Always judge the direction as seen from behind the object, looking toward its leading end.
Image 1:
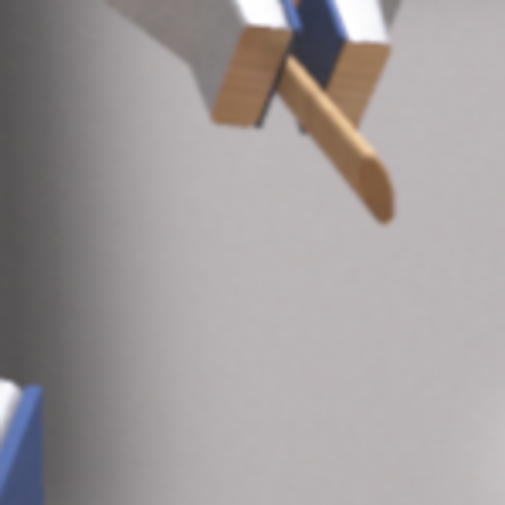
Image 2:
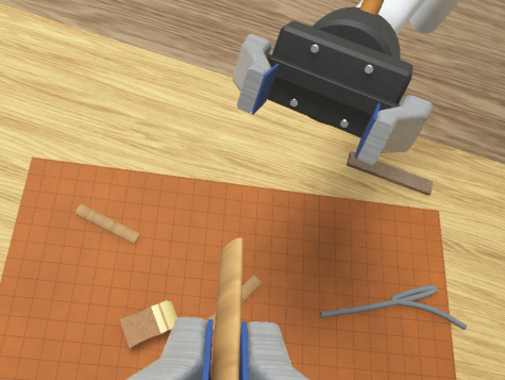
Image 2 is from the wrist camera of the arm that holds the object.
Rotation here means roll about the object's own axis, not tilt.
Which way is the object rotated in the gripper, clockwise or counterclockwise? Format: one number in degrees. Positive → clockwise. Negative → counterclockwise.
30
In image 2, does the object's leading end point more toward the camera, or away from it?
away
